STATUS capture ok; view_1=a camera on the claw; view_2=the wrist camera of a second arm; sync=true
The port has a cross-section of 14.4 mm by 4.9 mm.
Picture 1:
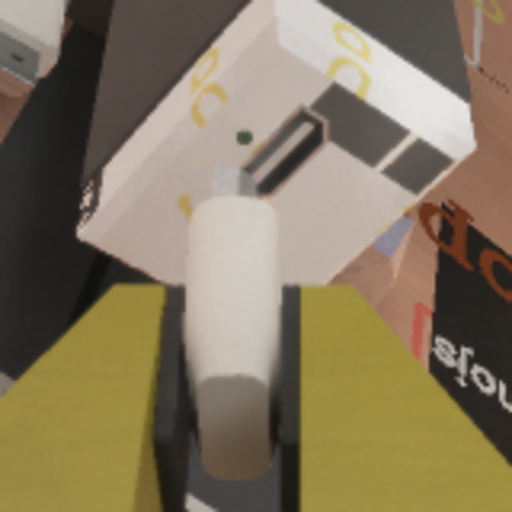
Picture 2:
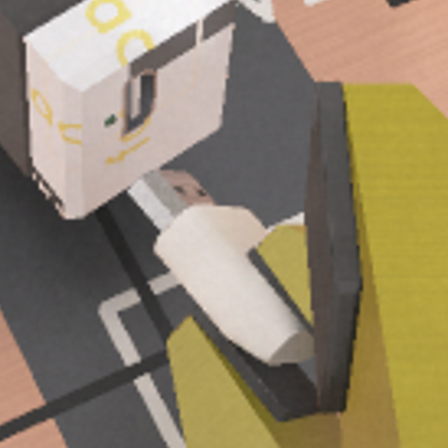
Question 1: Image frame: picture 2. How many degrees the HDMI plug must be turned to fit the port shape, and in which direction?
38.3° clockwise
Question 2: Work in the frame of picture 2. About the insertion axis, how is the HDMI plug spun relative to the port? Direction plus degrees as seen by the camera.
CCW 38.3°
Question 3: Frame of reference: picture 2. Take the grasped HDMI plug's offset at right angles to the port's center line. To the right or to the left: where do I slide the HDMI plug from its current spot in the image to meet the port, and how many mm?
To the right, 5 mm
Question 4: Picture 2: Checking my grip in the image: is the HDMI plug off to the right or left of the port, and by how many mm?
Left, 5 mm
